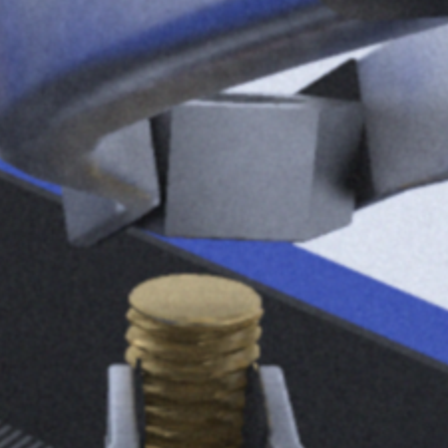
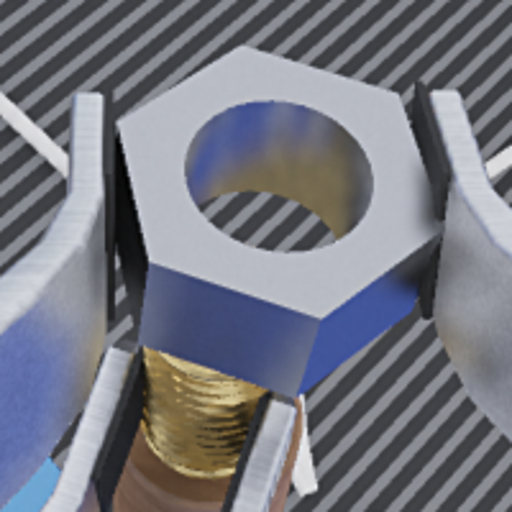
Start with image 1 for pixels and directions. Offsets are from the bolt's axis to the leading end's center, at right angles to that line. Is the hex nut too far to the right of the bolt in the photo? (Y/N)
Y

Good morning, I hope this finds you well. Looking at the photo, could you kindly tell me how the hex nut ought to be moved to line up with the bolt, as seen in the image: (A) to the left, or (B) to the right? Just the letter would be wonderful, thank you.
A

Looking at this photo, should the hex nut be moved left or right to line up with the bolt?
It should be moved left.

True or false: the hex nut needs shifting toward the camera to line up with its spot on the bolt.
True

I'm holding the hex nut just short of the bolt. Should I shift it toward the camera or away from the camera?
I should shift it toward the camera.

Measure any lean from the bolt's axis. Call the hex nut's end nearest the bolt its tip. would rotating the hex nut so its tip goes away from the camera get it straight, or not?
yes

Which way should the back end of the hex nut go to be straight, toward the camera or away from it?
Toward the camera, by 7°.

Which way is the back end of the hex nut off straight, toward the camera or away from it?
Away from the camera, by 7°.
